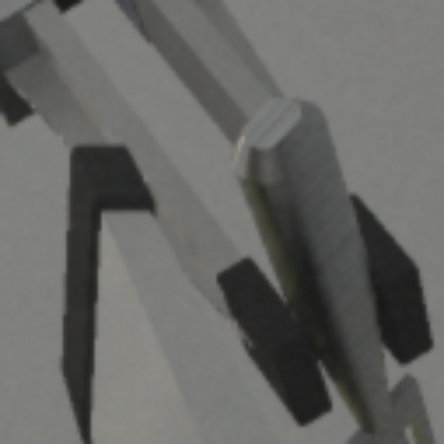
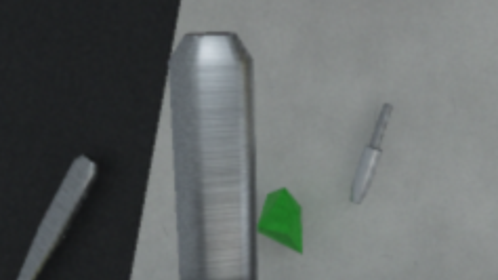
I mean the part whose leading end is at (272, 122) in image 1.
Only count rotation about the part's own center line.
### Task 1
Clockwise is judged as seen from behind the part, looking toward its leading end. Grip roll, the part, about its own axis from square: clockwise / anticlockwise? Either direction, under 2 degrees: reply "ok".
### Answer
Clockwise

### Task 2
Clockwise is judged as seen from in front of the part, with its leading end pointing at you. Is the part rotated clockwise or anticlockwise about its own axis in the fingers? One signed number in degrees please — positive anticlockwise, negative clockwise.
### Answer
18
